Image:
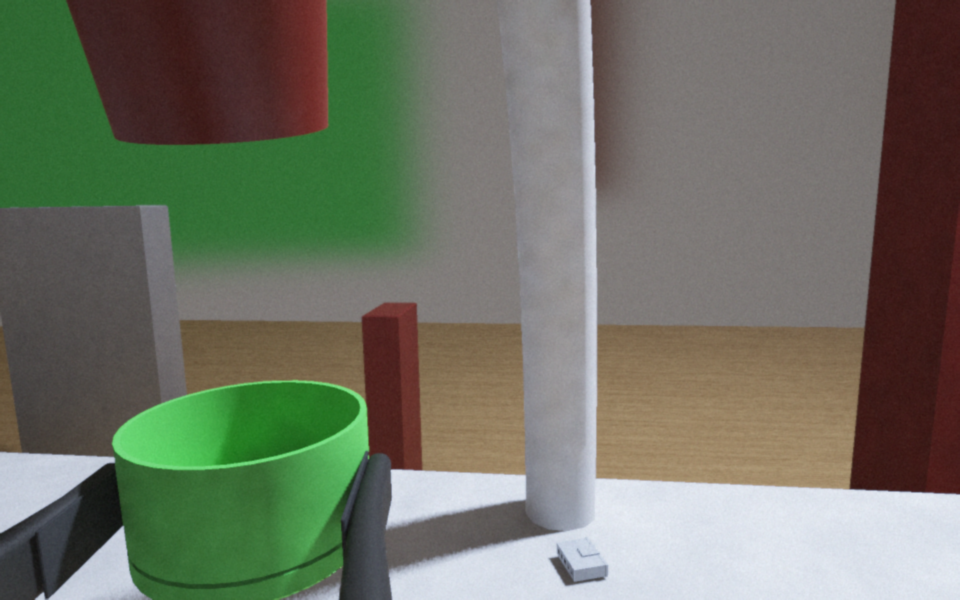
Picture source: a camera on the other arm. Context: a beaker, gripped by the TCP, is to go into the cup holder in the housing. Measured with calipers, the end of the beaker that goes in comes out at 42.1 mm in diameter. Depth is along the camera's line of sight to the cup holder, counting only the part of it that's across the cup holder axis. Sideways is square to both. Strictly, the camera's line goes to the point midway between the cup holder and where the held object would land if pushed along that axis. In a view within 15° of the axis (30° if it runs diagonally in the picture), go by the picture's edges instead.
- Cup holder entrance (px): [248, 416]
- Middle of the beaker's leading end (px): [227, 129]
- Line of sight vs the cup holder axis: 71 degrees
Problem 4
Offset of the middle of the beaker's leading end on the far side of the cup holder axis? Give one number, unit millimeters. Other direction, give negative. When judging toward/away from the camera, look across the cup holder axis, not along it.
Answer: -9.9
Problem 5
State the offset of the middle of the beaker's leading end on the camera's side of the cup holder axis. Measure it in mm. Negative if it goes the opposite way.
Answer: 9.9
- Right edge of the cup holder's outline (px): [358, 400]
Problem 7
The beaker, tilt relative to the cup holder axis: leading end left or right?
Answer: Right
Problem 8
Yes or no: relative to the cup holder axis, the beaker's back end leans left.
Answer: Yes
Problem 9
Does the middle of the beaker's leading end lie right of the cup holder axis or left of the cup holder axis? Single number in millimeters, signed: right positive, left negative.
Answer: 0.9
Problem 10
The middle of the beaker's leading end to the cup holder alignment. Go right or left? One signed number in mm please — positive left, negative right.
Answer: 0.9
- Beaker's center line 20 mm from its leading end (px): [209, 26]
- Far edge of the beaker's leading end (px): [224, 119]
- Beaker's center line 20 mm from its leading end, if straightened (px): [218, 29]
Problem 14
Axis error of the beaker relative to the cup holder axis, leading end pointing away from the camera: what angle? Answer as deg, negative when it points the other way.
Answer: 12
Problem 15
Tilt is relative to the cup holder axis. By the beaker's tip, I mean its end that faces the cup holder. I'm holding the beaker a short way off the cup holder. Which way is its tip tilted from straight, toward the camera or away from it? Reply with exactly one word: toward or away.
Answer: away
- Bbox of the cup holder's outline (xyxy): [120, 382, 360, 466]
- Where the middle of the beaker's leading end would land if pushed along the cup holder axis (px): [253, 430]
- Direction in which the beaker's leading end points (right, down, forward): [0.01, 0.92, 0.40]
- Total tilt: 13 degrees
